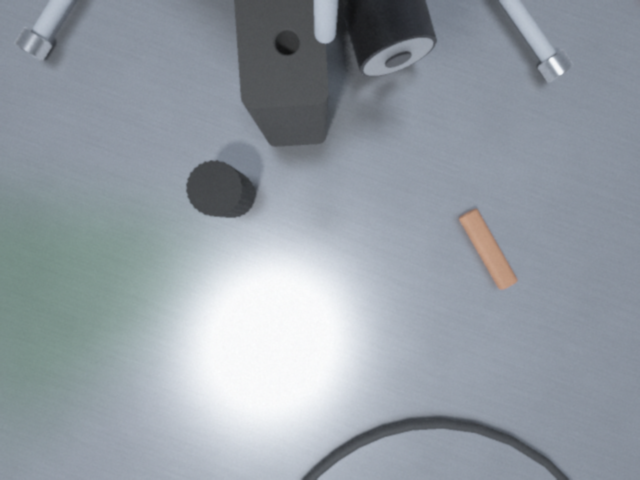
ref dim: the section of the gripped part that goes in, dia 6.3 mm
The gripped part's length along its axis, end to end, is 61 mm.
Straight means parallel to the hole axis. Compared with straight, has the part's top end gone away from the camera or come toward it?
Away

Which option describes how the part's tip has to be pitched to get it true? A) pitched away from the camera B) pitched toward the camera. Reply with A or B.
A

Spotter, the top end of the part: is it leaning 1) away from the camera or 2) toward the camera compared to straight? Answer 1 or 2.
1

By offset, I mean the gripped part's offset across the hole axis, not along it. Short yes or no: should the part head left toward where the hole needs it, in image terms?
Yes

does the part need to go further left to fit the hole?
yes
